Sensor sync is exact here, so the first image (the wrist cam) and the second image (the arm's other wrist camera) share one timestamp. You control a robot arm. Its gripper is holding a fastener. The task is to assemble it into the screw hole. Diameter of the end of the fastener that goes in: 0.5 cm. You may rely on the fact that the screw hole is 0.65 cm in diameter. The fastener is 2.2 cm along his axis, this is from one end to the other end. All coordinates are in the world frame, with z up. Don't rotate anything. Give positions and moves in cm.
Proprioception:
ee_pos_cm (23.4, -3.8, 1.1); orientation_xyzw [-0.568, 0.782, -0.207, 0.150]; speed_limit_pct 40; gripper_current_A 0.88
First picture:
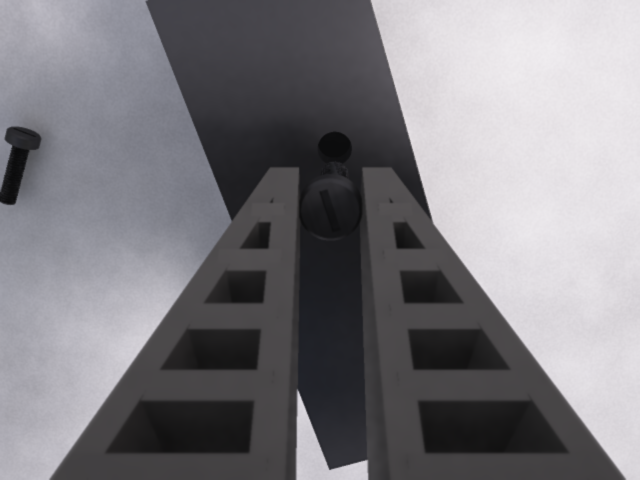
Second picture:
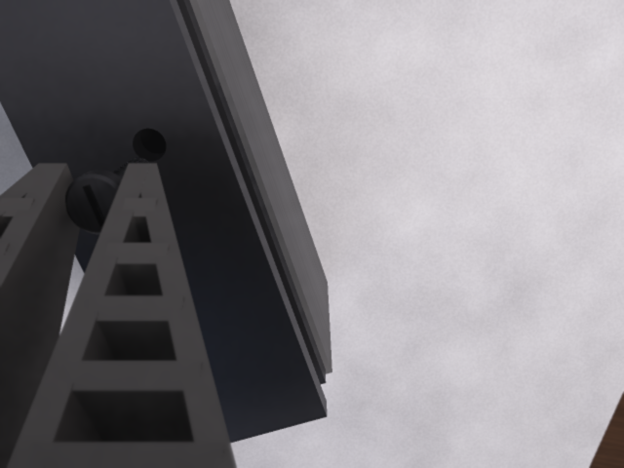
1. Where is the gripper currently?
(23.4, -3.8, 1.1)
